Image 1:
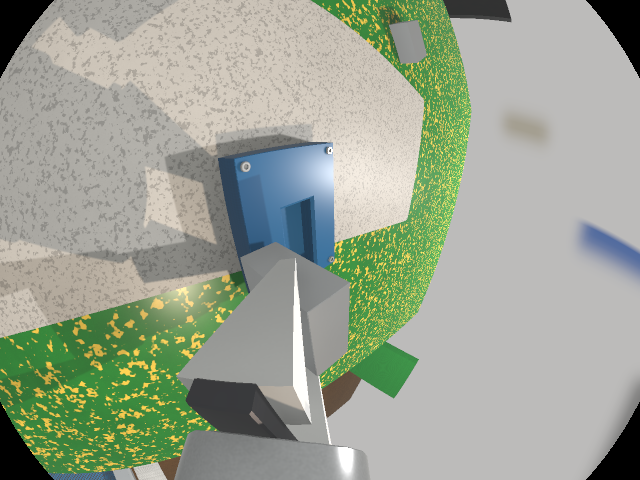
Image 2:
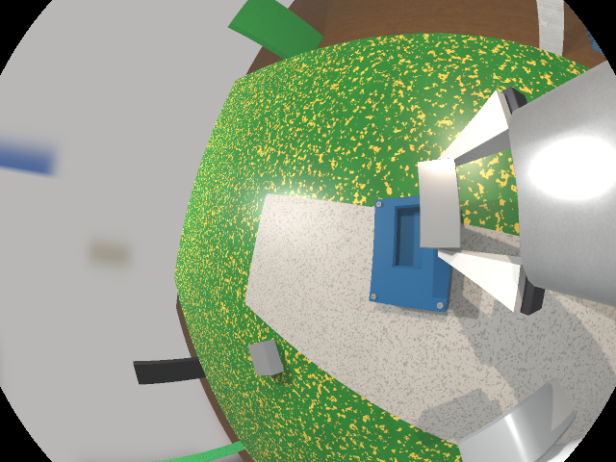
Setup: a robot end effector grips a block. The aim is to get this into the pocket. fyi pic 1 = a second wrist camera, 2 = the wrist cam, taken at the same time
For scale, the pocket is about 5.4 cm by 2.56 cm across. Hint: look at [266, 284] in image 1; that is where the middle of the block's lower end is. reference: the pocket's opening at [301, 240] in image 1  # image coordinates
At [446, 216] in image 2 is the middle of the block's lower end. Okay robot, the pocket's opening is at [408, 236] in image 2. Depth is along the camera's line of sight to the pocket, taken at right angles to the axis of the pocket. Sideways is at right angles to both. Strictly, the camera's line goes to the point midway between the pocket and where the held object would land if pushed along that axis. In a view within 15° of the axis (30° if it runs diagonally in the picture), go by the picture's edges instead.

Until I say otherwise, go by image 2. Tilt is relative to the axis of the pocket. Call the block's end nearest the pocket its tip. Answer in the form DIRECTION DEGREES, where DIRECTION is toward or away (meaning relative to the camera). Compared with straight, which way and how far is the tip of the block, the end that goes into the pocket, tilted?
away 4
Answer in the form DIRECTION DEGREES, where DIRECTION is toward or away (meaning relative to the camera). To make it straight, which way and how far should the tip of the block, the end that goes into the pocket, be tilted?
toward 4
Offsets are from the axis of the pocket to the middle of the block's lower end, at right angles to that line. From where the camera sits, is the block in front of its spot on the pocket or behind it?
in front
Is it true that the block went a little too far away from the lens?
No
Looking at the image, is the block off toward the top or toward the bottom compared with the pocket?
It's off toward the top of the image.
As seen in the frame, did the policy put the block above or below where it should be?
Above
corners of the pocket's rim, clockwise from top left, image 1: [282, 209], [312, 198], [315, 263], [291, 278]
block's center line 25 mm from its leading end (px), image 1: [289, 304]
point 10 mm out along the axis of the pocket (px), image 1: [311, 244]
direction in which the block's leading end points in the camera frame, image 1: [-0.69, -0.30, 0.66]
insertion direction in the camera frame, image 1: [-0.73, -0.31, 0.61]
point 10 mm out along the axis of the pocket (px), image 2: [405, 235]
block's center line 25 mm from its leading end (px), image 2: [444, 211]
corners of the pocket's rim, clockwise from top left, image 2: [396, 207], [421, 206], [420, 267], [394, 265]
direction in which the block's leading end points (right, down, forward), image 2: [0.66, 0.09, 0.75]
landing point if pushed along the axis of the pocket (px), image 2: [447, 217]
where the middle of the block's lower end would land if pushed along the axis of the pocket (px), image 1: [262, 282]
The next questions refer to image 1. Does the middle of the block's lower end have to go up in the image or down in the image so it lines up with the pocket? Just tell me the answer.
up
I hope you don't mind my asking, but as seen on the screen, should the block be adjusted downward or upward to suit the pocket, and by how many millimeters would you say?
Upward, 37.8 mm
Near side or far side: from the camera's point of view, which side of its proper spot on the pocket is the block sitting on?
Near side
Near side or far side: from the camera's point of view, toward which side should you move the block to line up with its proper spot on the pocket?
Far side
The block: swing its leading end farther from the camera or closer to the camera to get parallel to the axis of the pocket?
closer
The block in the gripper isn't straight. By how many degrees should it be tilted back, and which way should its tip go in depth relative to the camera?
4°, tip toward the camera
